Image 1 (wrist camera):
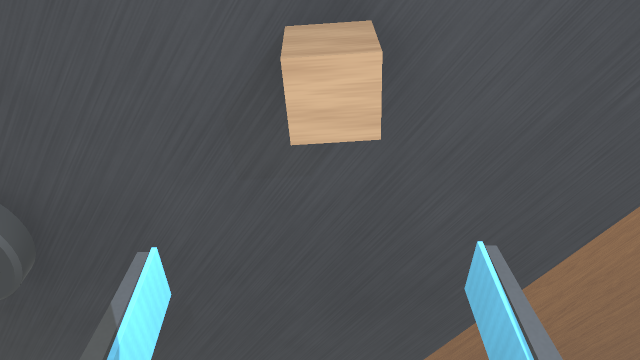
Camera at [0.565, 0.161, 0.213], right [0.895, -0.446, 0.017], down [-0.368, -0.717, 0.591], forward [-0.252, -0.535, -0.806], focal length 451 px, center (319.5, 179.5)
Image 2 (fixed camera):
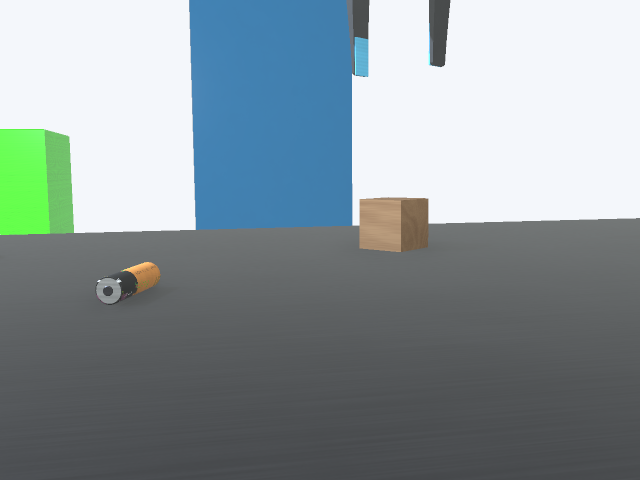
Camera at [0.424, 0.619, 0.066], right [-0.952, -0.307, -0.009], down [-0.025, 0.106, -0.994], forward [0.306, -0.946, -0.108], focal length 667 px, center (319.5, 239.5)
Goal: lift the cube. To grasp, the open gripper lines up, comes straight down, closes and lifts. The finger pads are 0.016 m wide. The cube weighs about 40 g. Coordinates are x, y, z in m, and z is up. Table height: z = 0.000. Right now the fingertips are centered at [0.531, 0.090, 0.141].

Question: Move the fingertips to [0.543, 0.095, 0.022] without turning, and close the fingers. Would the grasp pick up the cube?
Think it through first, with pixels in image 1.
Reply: Open fingertips: [252, 47] and [417, 45]
Their height above the table: 0.022 m
Way in: clear.
The fingers overlap it by 0.018 m from their tips.
Width at the pads: 0.040 m
Once gripped, the pads press on it head-on.
Weight: about 40 g
Center of mass: [331, 81], 0.017 m horizontally from the middle of where it's gripped
The pads can hold that.
Answer: Yes

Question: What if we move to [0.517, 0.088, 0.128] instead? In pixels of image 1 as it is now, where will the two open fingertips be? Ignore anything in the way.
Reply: [141, 256] and [407, 252]

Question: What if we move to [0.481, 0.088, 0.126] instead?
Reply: [44, 291] and [290, 286]

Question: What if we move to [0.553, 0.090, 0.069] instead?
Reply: [271, 95] and [474, 91]
